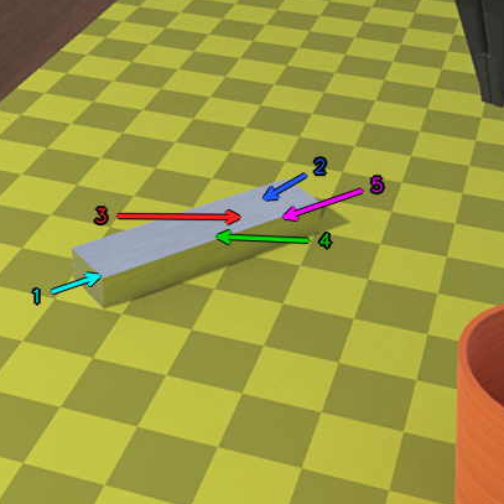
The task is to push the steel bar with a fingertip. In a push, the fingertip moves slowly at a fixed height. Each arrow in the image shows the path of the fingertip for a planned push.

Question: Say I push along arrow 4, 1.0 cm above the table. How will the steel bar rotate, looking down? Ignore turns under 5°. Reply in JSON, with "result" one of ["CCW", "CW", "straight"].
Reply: {"result": "CCW"}
